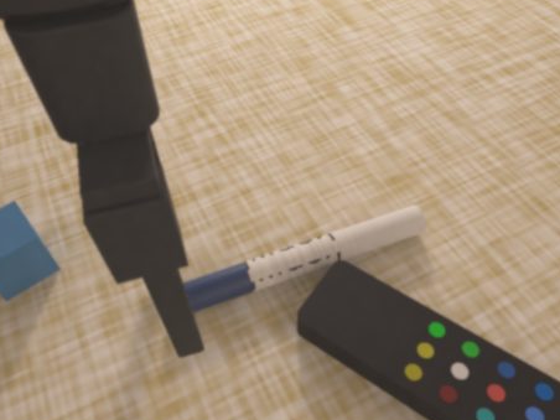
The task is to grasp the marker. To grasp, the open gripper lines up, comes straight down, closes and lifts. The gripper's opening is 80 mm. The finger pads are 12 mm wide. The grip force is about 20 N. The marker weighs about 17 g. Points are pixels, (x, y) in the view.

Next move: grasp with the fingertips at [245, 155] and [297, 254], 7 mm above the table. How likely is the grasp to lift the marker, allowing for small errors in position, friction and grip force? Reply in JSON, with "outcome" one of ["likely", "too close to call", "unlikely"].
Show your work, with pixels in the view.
Way in: a finger hits the marker at [292, 251].
Answer: {"outcome": "unlikely"}
